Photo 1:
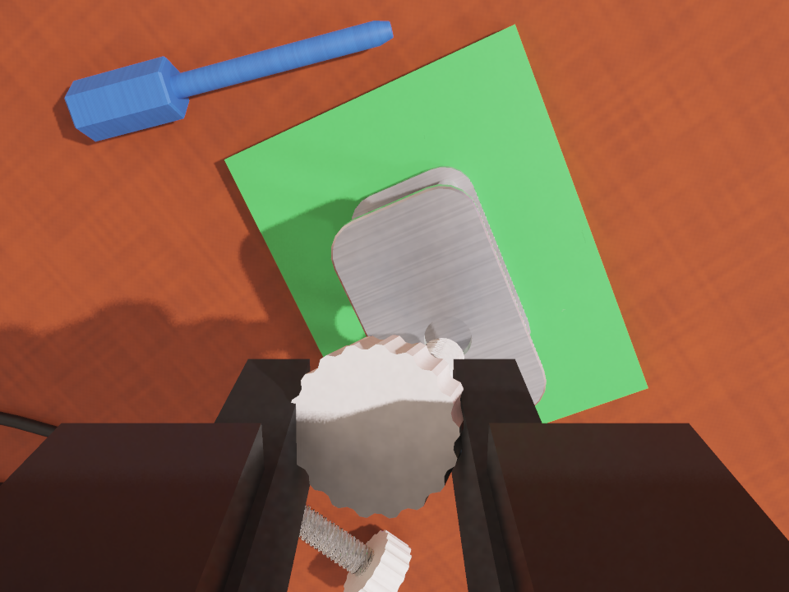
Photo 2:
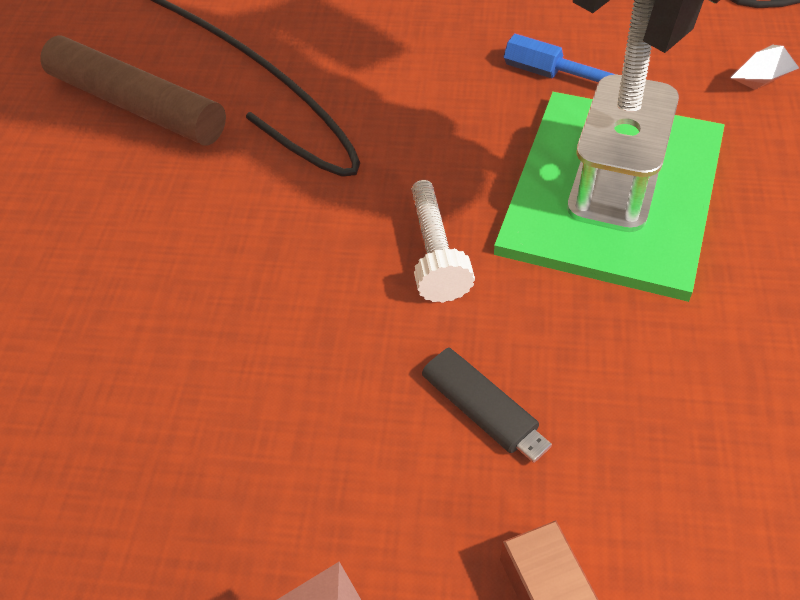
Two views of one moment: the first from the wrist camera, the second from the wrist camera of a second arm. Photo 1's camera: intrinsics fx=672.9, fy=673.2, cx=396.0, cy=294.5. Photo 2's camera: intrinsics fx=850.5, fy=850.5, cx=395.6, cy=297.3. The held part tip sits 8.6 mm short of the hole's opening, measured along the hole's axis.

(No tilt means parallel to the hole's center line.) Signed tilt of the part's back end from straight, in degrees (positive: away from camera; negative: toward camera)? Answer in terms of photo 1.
-13°
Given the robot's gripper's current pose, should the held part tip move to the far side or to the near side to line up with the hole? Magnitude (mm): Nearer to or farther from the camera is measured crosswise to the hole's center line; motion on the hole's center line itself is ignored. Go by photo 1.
Near side, 0.5 mm
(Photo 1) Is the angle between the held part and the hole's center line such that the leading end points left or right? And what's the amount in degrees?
Right, 9°
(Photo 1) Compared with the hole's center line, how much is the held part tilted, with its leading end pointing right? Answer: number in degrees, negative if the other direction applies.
9
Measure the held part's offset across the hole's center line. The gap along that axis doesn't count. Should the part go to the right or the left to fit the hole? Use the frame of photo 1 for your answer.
It should go to the right.
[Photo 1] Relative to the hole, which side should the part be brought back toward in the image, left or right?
Right
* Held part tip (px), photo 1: x=442, y=359
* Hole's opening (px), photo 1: x=447, y=338
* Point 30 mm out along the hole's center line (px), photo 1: x=447, y=415
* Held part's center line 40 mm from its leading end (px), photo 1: x=384, y=418
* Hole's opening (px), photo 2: x=627, y=127
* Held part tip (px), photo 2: x=628, y=106
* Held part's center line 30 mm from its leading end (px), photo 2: x=644, y=15
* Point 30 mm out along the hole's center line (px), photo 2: x=644, y=52
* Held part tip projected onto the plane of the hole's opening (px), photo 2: x=624, y=126
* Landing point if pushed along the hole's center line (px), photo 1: x=443, y=341
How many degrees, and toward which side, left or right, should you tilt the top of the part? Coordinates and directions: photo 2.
3 degrees, right
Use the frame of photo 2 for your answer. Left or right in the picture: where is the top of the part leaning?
Left
